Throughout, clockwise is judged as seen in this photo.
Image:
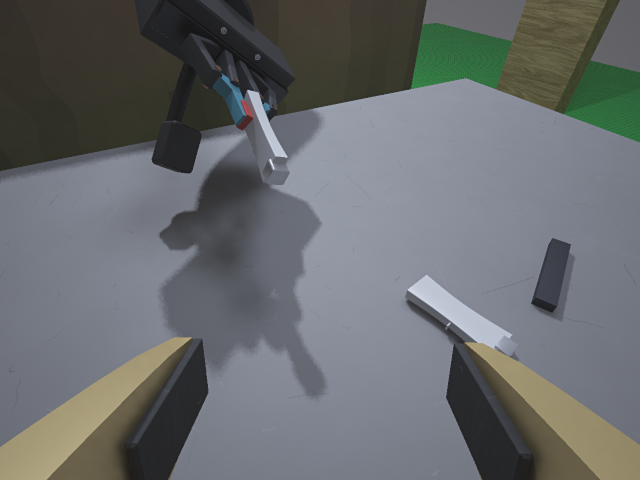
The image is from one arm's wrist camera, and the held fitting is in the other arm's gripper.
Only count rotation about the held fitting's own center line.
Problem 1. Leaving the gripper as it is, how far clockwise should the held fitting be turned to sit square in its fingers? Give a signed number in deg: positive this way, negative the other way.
+20
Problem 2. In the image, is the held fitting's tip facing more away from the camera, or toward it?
toward
